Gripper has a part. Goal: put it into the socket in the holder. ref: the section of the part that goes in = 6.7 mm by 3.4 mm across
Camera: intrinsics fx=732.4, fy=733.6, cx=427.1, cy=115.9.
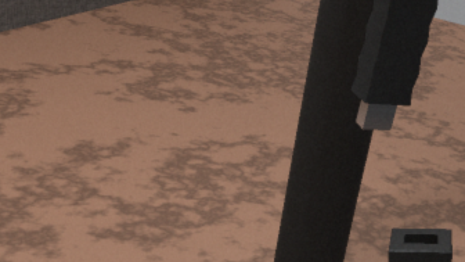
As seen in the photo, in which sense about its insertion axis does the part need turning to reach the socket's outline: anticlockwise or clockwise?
clockwise
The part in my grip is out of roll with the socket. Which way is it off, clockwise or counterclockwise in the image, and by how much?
Counterclockwise, by 31°.
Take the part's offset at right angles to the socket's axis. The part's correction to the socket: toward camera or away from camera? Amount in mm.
Toward camera, 1.1 mm.
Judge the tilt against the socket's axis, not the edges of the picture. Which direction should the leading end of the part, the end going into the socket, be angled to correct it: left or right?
right
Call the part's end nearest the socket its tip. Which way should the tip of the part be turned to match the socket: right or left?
Right
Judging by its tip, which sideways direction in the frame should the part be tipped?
Right
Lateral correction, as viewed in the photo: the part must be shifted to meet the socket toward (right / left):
Right
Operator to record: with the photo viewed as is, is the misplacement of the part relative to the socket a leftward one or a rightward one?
Leftward
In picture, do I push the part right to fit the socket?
Yes
